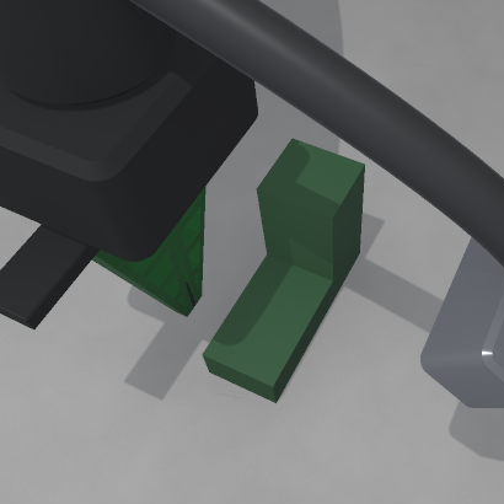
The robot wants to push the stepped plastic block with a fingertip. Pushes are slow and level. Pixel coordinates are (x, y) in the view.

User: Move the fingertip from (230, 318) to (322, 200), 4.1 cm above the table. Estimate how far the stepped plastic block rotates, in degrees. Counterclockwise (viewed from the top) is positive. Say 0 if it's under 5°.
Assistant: 0
